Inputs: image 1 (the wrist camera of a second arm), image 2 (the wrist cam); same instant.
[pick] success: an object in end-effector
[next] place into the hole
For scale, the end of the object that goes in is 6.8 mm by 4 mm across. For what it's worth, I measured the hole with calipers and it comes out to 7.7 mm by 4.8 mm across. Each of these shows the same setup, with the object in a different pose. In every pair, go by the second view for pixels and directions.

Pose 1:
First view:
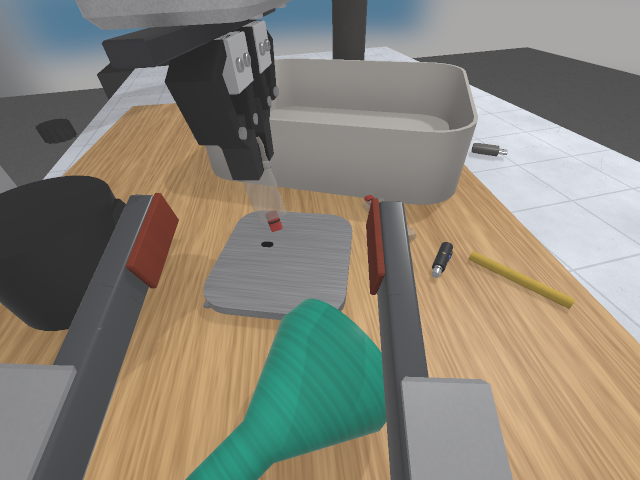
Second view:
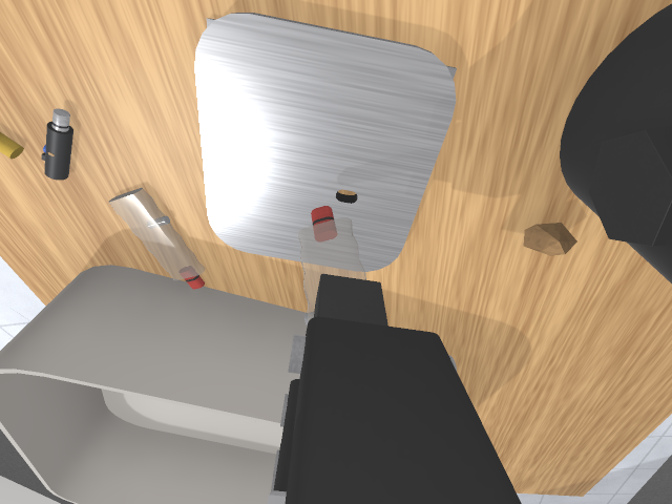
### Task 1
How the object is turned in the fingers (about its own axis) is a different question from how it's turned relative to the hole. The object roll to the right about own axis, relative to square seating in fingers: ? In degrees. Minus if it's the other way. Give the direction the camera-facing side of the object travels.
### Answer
-25

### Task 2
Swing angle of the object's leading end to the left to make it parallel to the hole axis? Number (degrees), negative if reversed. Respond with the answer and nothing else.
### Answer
-14

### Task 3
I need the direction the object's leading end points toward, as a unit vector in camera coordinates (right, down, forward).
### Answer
[-0.15, -0.75, 0.65]

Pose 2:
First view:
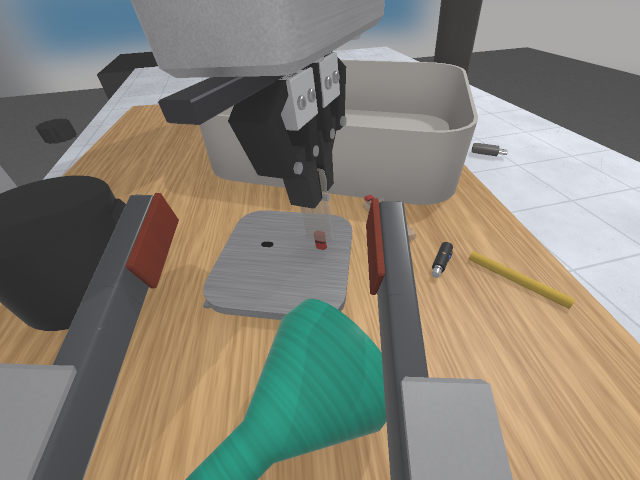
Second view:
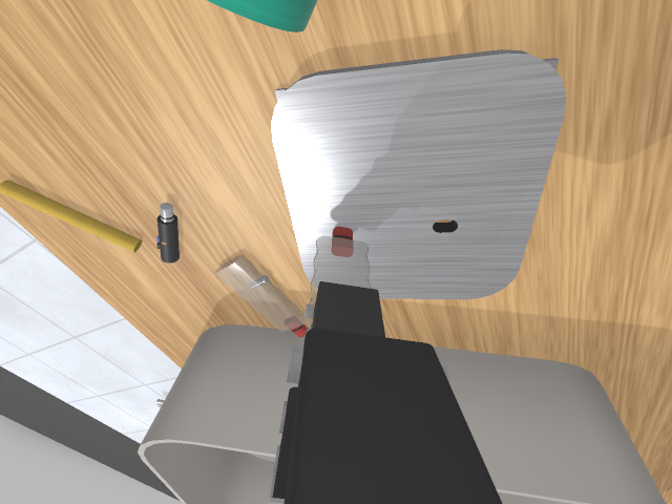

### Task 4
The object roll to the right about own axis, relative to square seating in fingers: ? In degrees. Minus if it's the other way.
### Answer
0

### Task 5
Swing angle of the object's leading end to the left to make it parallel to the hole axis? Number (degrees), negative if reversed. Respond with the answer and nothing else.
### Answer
-5

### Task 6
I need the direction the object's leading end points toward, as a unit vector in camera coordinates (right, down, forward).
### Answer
[0.04, -0.61, 0.79]

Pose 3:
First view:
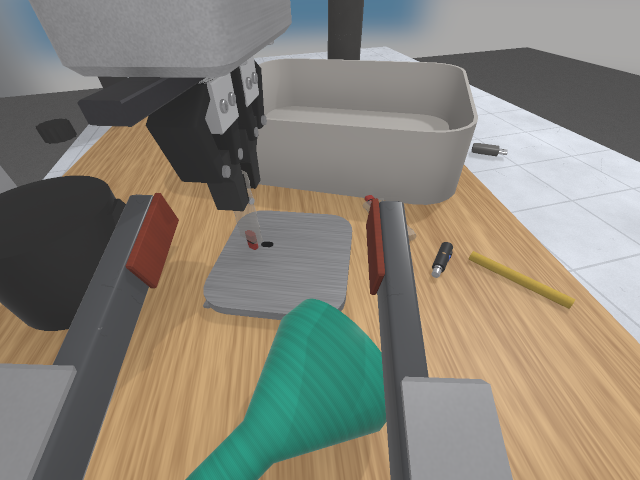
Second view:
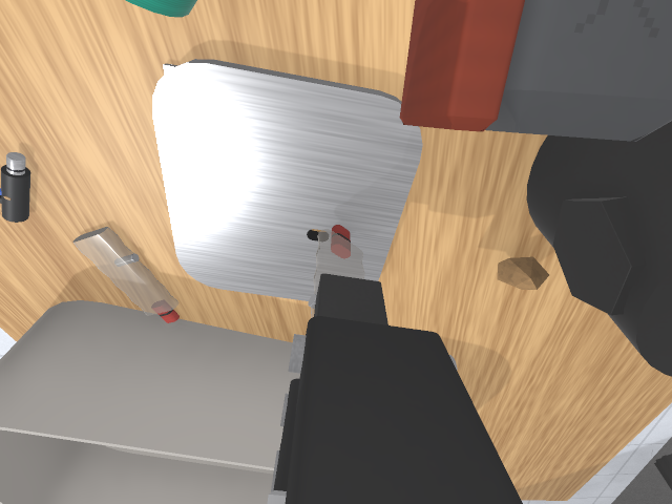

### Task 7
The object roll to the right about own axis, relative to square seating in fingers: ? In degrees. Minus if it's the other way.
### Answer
29

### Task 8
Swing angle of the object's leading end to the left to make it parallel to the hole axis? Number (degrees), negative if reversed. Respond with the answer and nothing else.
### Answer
-1

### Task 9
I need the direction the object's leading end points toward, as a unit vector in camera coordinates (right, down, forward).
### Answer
[0.02, -0.61, 0.79]

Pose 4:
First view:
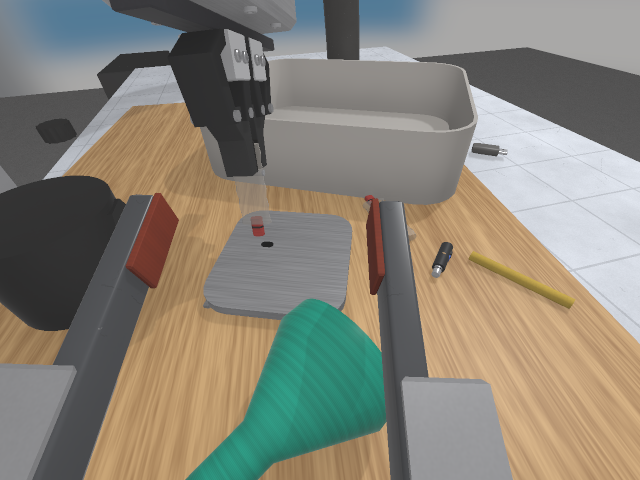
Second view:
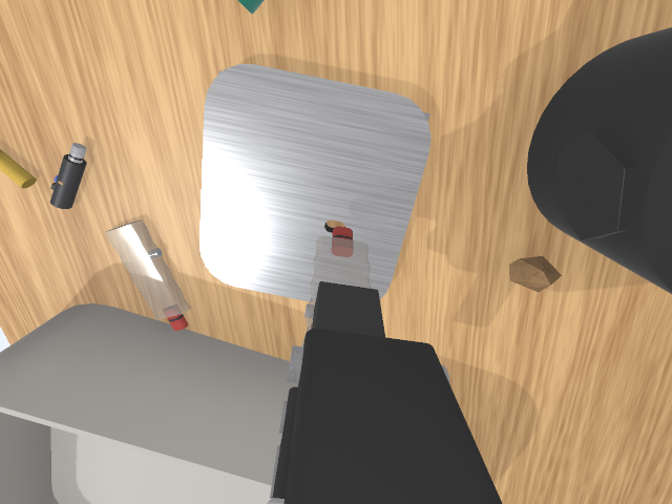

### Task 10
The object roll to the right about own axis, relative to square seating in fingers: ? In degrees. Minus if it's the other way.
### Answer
0

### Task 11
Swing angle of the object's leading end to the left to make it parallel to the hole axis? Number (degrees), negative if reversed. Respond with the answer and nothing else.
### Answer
-4

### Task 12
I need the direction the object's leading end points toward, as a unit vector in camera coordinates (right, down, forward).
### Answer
[0.04, -0.61, 0.79]
